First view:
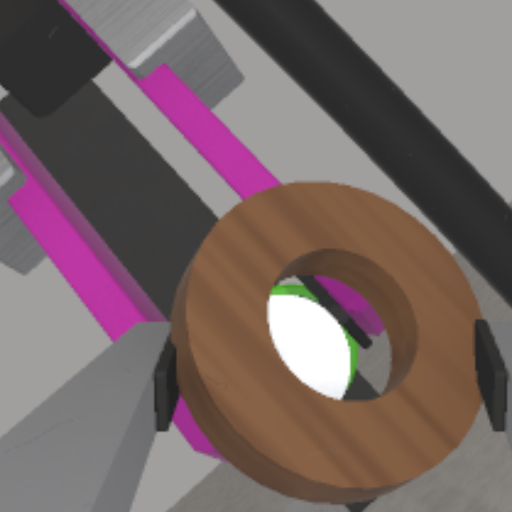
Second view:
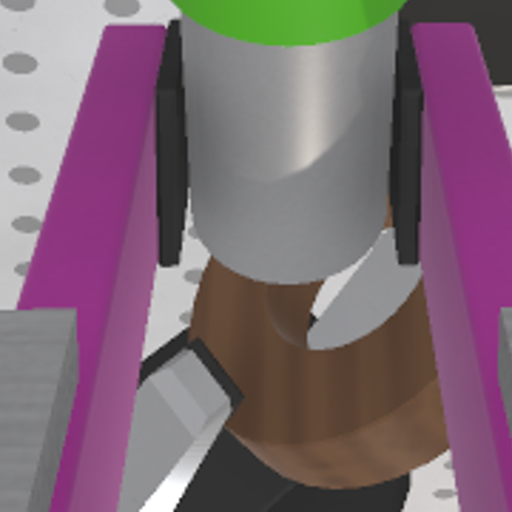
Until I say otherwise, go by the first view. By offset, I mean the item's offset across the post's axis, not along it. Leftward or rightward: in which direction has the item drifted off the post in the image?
Rightward
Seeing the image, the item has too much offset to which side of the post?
The right
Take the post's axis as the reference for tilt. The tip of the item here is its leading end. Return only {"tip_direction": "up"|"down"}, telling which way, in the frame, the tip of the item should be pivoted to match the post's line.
{"tip_direction": "up"}
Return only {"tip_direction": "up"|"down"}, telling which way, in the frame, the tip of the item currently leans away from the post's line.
{"tip_direction": "down"}
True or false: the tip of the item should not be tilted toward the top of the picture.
False
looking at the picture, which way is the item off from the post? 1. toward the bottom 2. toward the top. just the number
2
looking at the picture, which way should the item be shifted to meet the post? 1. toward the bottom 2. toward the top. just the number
1
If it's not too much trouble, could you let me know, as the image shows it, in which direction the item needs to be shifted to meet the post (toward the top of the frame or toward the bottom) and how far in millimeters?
Toward the bottom of the frame, 3.3 mm
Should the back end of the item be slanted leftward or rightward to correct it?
It should be slanted leftward.
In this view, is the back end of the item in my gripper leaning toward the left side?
No
